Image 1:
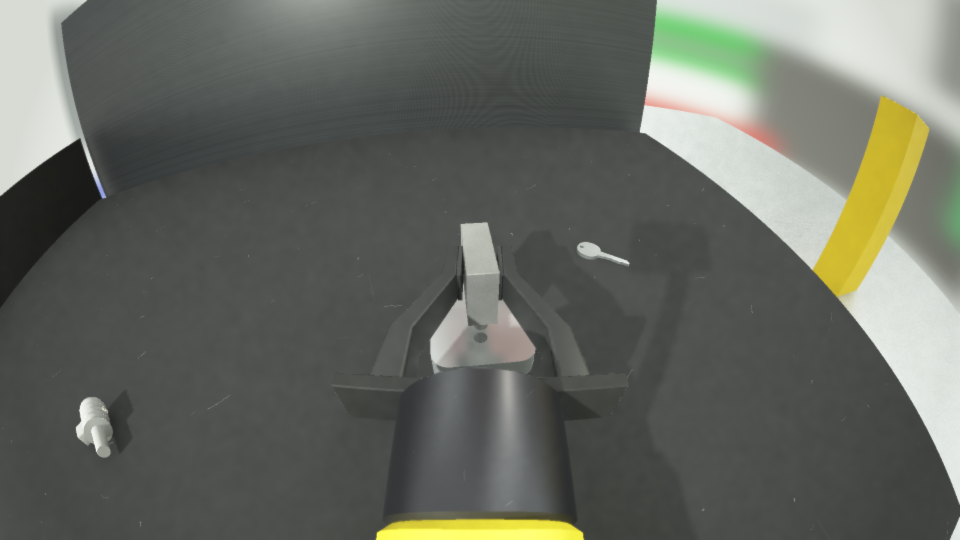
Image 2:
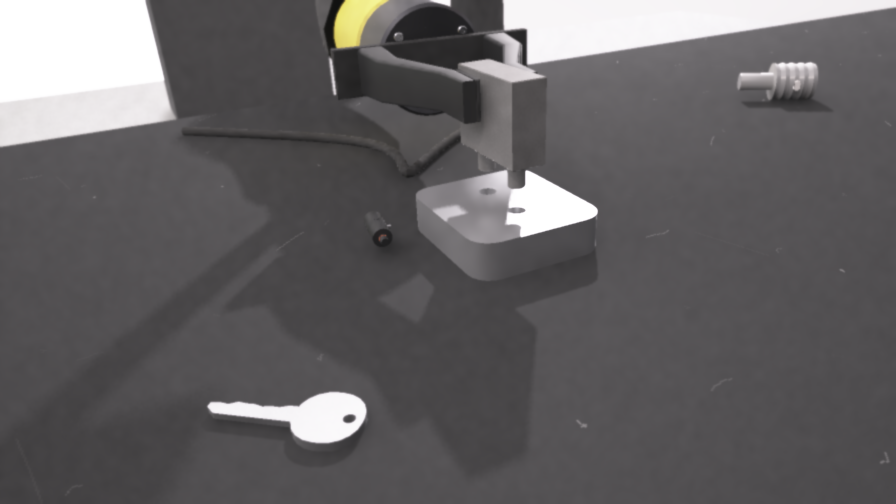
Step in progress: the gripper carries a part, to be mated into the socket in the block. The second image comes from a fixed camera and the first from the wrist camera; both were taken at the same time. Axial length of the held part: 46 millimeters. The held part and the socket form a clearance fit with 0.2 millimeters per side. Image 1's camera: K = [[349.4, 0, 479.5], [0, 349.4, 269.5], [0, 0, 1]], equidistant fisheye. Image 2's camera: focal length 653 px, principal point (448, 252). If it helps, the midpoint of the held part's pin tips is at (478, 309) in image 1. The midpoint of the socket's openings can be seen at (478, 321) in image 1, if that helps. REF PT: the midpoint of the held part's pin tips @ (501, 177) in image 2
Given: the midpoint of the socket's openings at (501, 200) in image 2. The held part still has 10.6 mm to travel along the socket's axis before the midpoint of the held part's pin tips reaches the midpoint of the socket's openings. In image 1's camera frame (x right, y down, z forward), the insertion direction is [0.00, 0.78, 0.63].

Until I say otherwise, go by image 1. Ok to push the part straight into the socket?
Yes. It's lined up and straight, so guide it straight in.
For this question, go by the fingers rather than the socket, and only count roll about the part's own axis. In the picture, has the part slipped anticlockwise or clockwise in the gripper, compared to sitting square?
anticlockwise
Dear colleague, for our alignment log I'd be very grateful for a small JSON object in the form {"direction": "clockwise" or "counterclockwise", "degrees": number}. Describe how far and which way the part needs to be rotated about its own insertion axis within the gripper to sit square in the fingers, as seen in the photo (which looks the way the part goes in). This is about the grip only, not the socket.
{"direction": "clockwise", "degrees": 6}
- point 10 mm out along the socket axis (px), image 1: (478, 310)
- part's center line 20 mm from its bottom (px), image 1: (478, 284)
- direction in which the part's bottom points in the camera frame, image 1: [0.00, 0.78, 0.63]
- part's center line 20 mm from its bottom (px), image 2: (500, 132)
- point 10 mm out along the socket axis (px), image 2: (501, 179)
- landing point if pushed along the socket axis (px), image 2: (501, 200)
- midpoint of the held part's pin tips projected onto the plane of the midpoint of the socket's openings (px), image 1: (478, 321)
